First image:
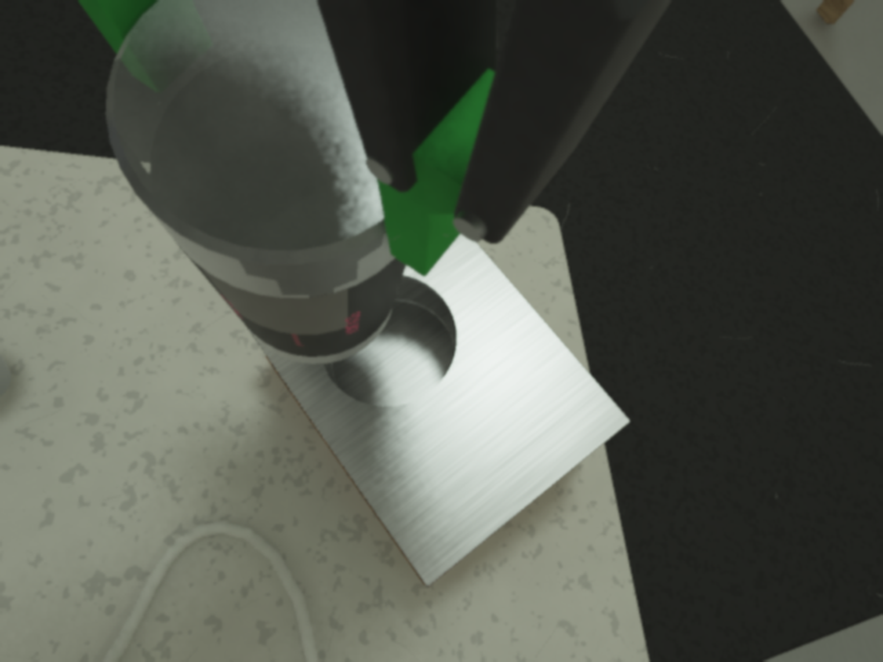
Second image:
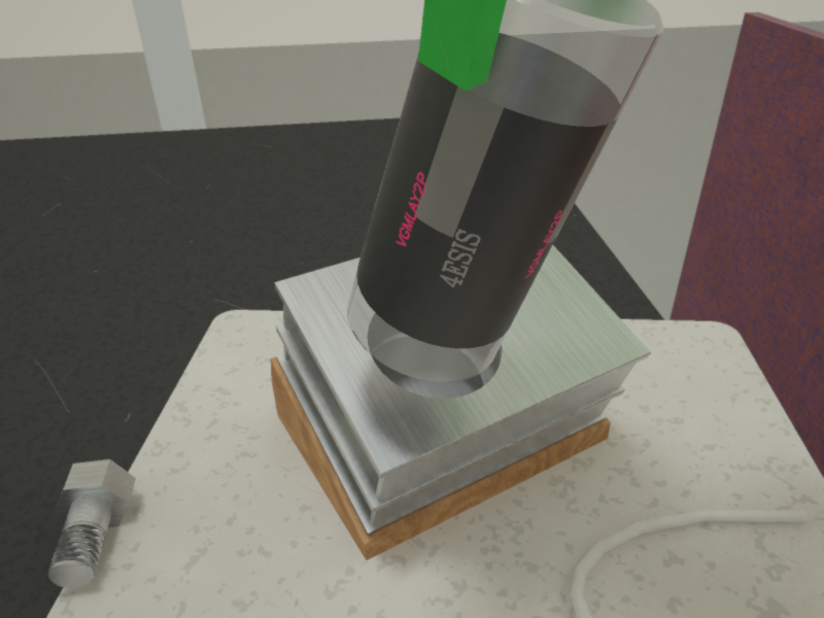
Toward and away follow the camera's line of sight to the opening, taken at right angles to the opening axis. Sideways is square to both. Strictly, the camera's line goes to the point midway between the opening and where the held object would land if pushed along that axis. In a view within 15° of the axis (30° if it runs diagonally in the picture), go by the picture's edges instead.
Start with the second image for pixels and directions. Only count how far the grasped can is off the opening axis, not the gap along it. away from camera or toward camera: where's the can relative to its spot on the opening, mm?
toward camera, 26.2 mm

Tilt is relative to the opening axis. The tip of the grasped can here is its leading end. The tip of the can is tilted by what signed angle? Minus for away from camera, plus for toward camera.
+9°

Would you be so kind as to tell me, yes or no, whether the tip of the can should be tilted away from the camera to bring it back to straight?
Yes

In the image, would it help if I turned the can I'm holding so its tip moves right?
Yes

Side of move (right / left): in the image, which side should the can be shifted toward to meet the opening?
Right

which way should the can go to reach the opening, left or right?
right
